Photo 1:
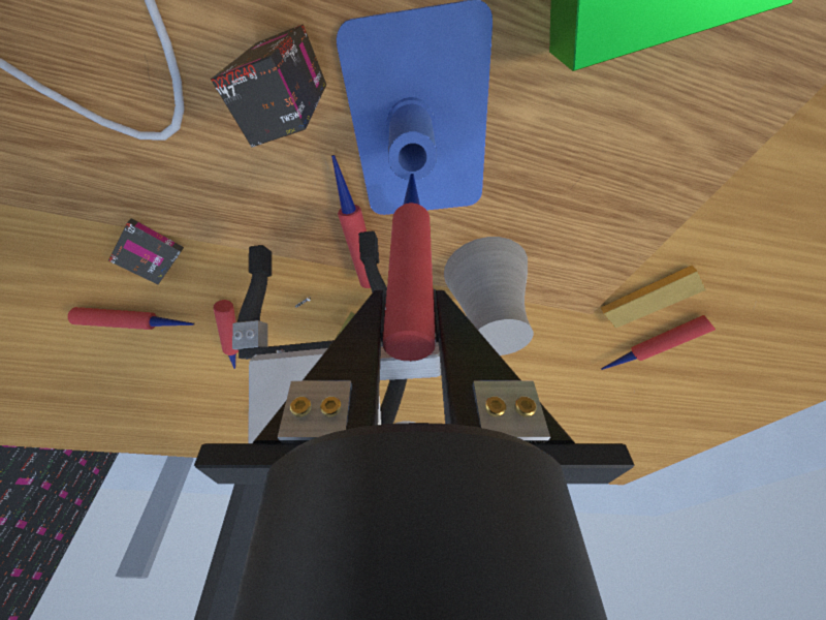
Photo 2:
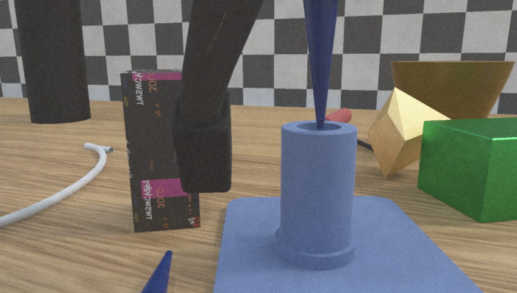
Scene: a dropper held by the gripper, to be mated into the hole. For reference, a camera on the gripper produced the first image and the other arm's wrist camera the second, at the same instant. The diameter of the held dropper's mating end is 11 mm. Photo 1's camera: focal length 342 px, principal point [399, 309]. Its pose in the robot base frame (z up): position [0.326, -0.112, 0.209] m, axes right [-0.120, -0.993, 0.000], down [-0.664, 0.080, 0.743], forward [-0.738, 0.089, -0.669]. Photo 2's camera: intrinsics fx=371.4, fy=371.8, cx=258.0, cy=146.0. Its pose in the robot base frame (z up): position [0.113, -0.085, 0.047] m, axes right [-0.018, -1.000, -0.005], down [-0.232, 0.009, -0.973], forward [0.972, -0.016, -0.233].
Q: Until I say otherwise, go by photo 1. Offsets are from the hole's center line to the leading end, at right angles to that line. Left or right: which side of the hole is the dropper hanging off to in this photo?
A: left
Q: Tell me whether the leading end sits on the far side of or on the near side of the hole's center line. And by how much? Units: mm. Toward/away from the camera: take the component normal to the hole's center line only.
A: 9.3 mm to the far side
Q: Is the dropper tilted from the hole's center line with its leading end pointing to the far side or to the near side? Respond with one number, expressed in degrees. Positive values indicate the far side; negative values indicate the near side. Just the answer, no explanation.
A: -1
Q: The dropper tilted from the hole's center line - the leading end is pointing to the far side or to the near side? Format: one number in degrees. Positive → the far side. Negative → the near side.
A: -1
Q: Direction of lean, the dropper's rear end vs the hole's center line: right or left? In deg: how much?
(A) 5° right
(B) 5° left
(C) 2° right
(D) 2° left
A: D
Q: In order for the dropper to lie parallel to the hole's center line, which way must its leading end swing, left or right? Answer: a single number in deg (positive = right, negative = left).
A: -2
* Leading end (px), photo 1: [412, 175]
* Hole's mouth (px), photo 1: [412, 157]
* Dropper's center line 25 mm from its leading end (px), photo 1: [411, 199]
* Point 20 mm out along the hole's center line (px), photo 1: [413, 175]
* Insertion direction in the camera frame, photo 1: [0.00, -0.74, 0.67]
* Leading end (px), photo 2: [320, 128]
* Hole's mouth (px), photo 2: [318, 126]
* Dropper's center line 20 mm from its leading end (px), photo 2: [320, 66]
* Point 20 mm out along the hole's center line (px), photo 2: [320, 68]
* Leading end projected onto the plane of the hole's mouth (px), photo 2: [320, 131]
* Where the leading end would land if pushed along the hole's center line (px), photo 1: [412, 174]
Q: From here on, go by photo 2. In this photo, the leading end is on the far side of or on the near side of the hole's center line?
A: Near side
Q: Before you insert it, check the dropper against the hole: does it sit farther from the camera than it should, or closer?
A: Closer
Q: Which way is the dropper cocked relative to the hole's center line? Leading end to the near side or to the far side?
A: Far side
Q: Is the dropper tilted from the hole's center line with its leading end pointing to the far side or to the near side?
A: Far side
